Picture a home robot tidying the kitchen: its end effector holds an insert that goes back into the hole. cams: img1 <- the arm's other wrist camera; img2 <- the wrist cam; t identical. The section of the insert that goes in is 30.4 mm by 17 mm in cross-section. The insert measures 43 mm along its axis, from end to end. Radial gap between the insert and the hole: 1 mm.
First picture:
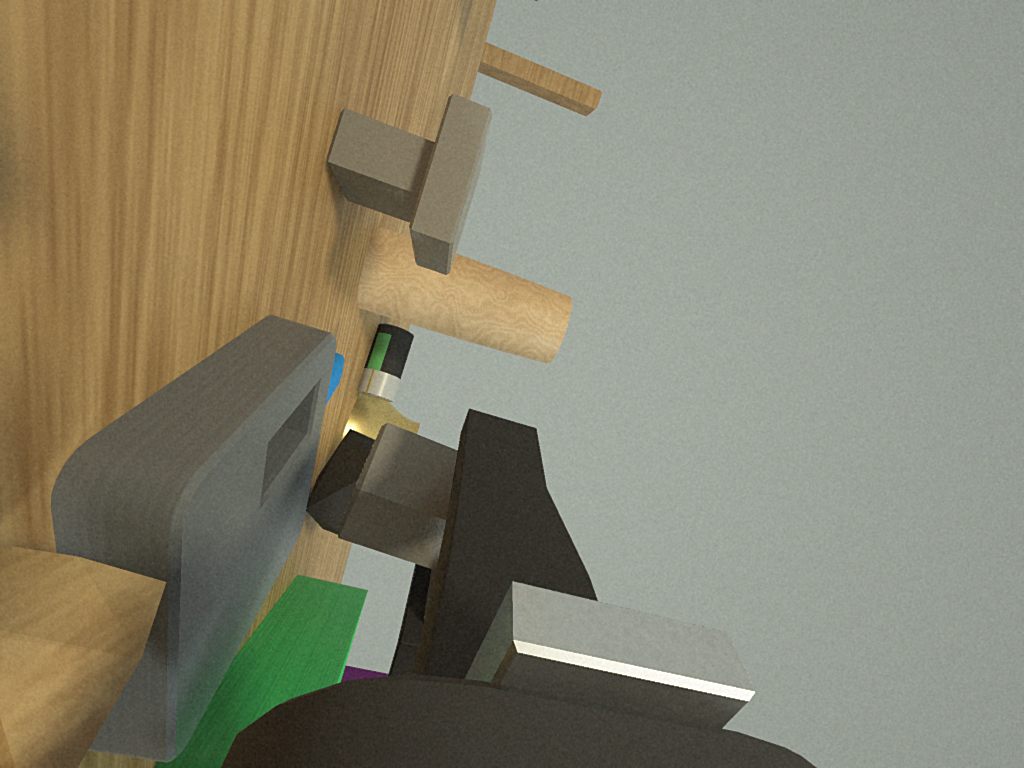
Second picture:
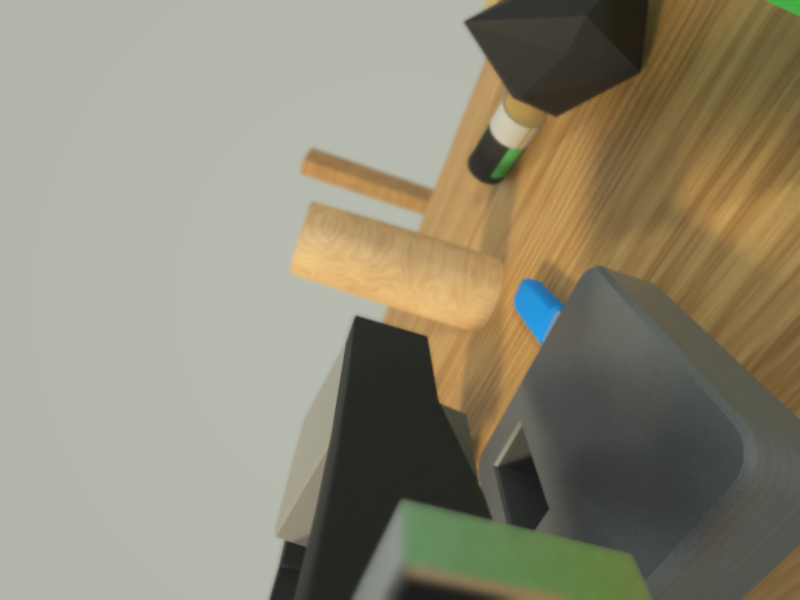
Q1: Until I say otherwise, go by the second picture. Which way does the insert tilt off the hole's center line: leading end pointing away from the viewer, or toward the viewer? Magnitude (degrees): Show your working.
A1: If it were straight, the insert would be seen about 70° from end-on
It's seen about 65° from end-on
Its rear end leans 70 - 65 = 5° toward the viewer, so its leading end points away from the viewer
=> away, 5°

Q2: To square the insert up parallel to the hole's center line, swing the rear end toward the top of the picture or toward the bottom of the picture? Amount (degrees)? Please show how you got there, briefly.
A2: Leading end at (460, 472)
30 mm back along its center line: (364, 434)
If it were straight, that would be at (358, 446)
The difference has a component of 12.9 px toward the top of the picture
At about 3.84 px/mm, that's 12.9 / 3.84 = 3.4 mm
Its rear end leans asin(3.4 / 30) = 7° that way, so its leading end points toward the bottom of the picture
=> down, 7°

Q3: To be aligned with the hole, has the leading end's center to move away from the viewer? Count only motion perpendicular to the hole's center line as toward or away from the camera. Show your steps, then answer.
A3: The second picture: leading end at (460, 472), hole at (517, 484)
The first picture: leading end at (360, 474), hole at (292, 438)
Let g be the gap along the axis, d the offset away from the second picture's camera, and s the offset downward in the second picture
s ≈ 0.6 mm
In the second picture it looks 15.7 mm out along the axis: 0.9 g + 0.44 d = 15.7
In the first picture it looks 4.5 mm across the axis (down is positive): -0.99 d - 0.15 s = 4.5
Solving: g = 19.7 mm, d = -4.6 mm
=> yes
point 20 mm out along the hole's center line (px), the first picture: (367, 458)
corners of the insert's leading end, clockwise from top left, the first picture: (381, 426), (355, 488), (336, 529), (364, 463)
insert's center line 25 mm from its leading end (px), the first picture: (446, 505)
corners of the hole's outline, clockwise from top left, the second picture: (519, 424), (546, 508), (515, 553), (495, 465)
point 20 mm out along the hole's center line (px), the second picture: (455, 468)
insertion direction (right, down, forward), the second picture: [0.95, 0.29, 0.16]
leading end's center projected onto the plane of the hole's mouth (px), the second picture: (524, 488)
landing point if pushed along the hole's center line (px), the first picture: (285, 454)
